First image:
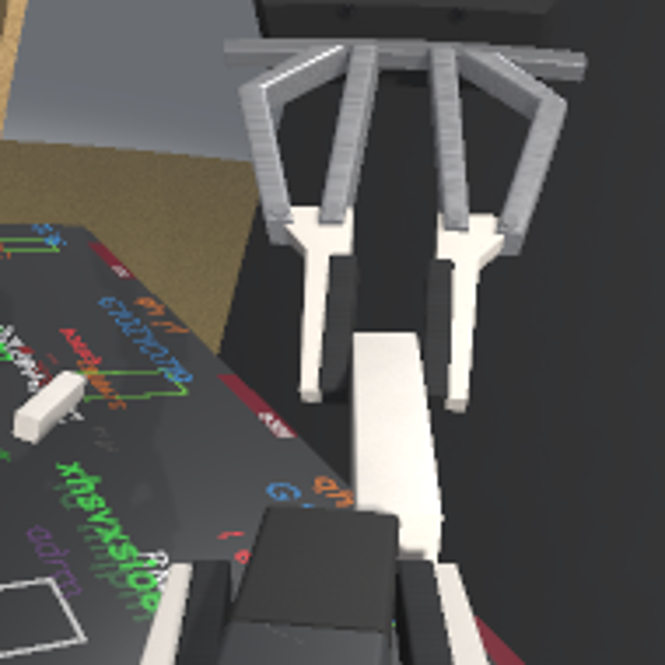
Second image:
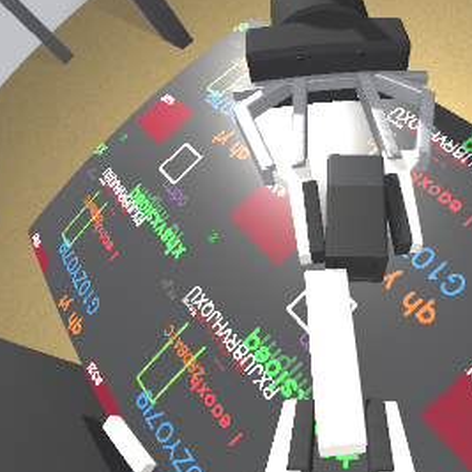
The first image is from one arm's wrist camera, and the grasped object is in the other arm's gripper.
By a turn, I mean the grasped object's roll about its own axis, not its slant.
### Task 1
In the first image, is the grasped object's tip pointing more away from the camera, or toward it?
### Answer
toward

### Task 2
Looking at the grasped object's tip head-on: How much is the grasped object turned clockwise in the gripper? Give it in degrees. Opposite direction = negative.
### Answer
+1
